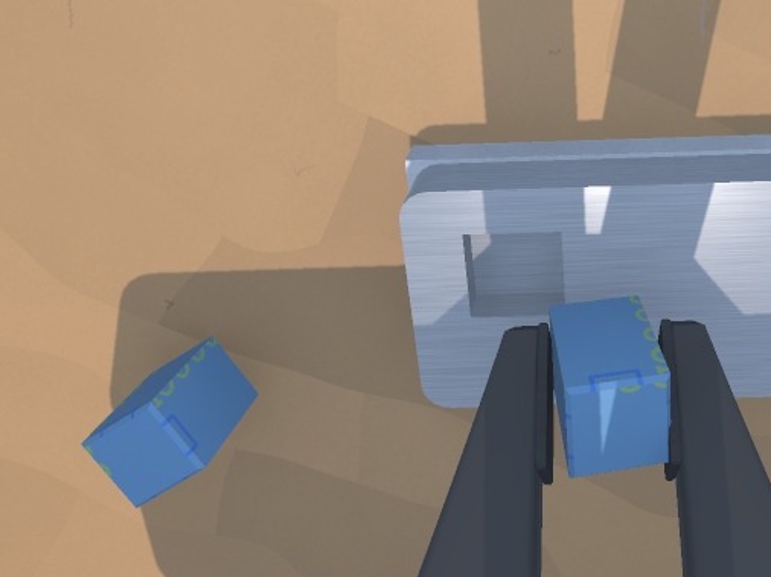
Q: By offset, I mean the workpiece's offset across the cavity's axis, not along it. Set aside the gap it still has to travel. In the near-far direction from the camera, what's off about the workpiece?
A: It's too far from the camera.

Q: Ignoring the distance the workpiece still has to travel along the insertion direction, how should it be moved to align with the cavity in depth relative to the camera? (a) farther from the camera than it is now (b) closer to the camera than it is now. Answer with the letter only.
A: b

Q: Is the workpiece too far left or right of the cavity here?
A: right

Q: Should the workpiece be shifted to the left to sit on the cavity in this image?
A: Yes

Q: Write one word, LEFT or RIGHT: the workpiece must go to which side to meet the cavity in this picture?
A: LEFT

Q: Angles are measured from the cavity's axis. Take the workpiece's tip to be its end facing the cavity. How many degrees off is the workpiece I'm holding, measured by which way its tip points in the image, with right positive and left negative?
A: -9°

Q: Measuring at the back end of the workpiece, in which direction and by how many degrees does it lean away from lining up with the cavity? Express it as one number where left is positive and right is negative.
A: -9°

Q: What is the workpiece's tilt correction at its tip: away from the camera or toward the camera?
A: The tip needs 5° toward the camera.
